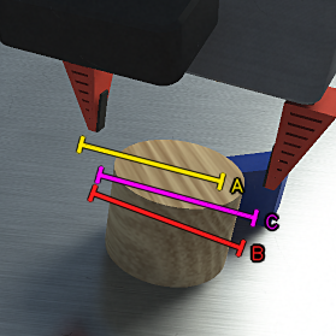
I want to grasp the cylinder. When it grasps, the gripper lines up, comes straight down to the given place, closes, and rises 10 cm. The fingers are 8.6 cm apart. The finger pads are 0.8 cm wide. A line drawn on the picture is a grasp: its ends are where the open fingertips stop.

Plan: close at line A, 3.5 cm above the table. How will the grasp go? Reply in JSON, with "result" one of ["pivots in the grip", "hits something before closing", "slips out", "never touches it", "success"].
{"result": "hits something before closing"}
